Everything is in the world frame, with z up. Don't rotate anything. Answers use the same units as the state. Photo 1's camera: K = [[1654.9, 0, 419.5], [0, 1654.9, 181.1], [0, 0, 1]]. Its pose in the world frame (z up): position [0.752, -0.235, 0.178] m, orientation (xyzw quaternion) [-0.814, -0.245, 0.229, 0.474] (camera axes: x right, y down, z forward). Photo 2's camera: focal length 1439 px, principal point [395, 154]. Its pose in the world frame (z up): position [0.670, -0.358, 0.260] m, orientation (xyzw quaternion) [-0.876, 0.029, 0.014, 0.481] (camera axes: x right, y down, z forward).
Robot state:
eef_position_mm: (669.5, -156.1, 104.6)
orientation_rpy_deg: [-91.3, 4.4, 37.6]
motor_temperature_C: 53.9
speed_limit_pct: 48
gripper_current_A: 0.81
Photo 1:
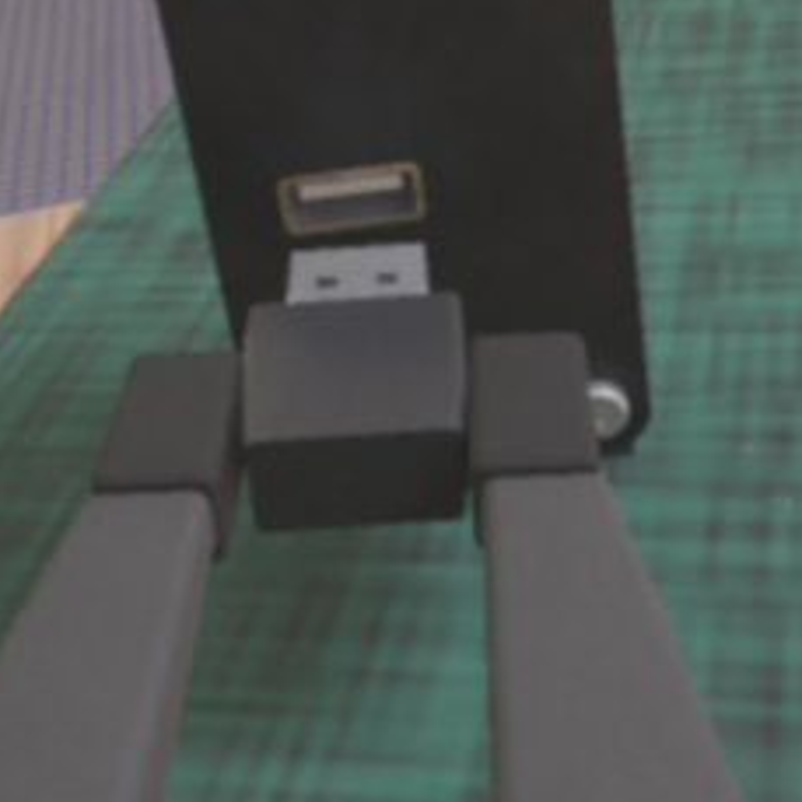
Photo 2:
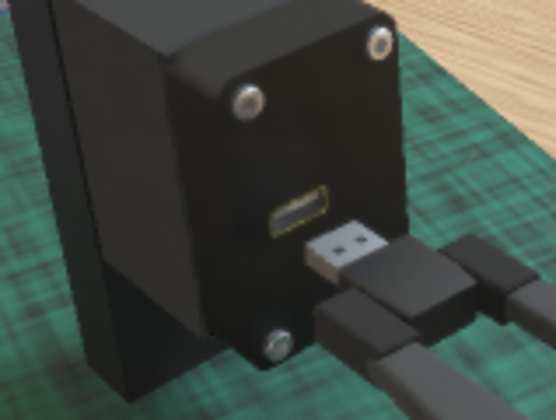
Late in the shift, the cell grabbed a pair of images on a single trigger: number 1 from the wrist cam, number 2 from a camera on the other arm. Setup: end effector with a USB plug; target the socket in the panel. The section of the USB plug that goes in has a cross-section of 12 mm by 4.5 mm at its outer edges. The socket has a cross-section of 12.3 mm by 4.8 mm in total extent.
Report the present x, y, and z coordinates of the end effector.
(669.5, -156.1, 104.6)

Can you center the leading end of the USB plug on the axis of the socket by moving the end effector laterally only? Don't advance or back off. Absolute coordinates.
(669.1, -156.4, 107.5)
